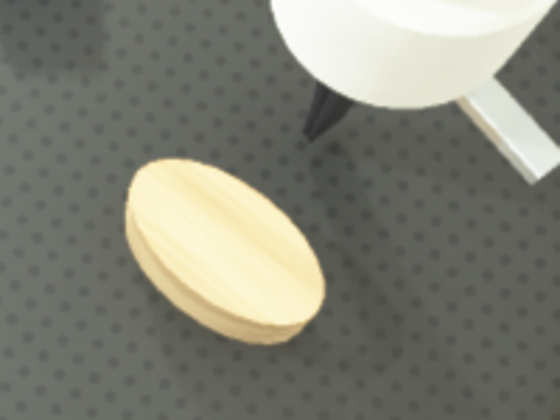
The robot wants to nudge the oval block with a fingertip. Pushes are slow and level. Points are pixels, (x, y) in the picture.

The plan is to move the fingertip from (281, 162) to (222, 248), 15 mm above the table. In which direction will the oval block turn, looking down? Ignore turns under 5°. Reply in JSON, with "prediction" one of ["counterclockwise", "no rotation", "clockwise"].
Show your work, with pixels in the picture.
In the picture, it goes mostly down.
The center of mass is at (219, 253).
The push's line passes through the center of mass.
Pushing down, through the center of mass, slides it with almost no turn.
Answer: {"prediction": "no rotation"}
